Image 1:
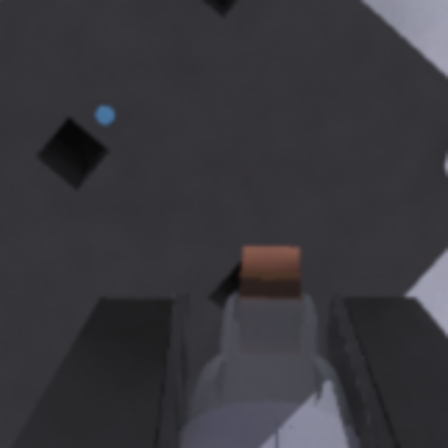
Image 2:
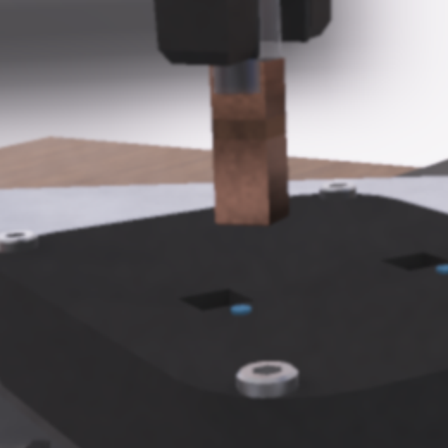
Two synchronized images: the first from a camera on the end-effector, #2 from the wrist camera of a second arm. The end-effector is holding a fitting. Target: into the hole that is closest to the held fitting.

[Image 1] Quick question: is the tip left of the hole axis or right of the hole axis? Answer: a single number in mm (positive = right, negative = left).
+3
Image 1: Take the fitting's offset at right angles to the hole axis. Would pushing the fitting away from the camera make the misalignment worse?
No
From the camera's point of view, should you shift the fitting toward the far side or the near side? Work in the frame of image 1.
The far side
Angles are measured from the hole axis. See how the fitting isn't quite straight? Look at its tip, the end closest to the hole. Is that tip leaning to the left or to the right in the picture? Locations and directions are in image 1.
Right
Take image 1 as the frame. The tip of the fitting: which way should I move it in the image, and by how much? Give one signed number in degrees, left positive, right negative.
3°
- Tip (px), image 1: (270, 272)
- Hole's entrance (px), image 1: (244, 294)
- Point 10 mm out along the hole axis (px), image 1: (246, 325)
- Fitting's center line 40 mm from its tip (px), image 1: (267, 442)
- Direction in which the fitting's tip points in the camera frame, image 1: [0.05, -0.20, 0.98]
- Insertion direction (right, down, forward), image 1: [0.01, -0.20, 0.98]
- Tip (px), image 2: (253, 220)
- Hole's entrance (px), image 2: (215, 299)
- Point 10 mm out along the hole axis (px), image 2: (210, 207)
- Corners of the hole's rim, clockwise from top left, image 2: (177, 298), (228, 288), (254, 300), (202, 311)
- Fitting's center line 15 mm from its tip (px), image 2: (247, 72)
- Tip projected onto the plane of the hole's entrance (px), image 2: (257, 309)
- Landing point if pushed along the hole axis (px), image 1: (267, 246)
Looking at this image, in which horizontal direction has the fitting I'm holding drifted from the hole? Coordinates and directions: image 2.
To the right.
